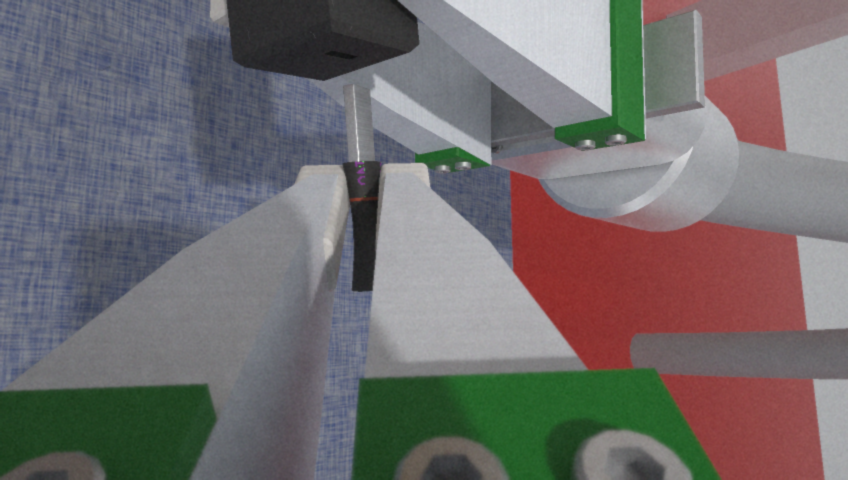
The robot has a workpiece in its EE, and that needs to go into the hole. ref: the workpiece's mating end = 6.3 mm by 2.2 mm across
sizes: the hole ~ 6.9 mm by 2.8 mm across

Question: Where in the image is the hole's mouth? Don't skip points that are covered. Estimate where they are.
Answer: x=341, y=56

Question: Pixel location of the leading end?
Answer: x=356, y=87

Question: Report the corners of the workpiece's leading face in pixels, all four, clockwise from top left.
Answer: x=342, y=85, x=353, y=83, x=370, y=89, x=360, y=91

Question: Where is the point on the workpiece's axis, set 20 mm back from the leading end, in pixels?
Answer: x=364, y=199

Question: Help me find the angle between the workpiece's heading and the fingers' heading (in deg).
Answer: 65

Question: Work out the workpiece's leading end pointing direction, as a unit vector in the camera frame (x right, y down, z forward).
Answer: [-0.06, -1.00, -0.07]

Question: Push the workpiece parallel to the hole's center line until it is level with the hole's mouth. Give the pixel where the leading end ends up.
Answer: x=353, y=47

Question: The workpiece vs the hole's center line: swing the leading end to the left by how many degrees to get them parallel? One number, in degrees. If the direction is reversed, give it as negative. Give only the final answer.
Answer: 2

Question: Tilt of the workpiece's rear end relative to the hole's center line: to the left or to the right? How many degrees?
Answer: 2 degrees left

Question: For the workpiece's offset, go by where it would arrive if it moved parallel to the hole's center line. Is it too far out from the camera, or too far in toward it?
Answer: Too far in toward the camera, 4.5 mm.

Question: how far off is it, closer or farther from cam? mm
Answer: closer, 4.5 mm

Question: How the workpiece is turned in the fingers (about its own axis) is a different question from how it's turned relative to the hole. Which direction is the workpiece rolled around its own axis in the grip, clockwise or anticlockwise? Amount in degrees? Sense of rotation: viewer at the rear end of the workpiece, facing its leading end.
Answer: 24 degrees anticlockwise

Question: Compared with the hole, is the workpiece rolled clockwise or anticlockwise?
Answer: Clockwise

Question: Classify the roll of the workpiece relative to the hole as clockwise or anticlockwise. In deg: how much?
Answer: 16 degrees clockwise

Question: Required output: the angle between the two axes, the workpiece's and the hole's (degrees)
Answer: 2
